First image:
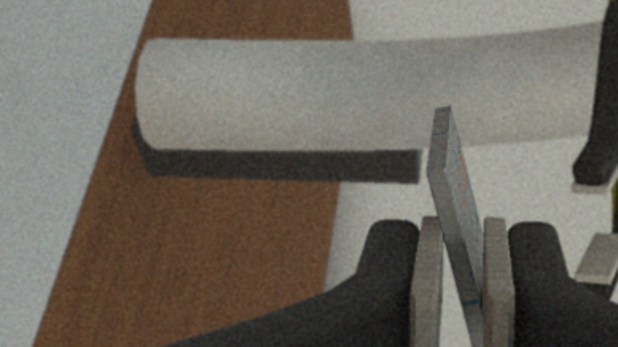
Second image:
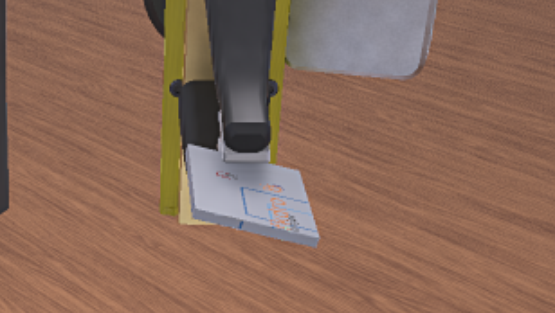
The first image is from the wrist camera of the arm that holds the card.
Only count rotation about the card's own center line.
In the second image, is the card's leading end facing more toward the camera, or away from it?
Toward
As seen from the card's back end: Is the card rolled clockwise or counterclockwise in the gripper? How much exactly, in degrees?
Counterclockwise, 15°
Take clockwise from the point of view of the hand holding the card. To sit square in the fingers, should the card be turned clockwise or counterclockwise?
Clockwise
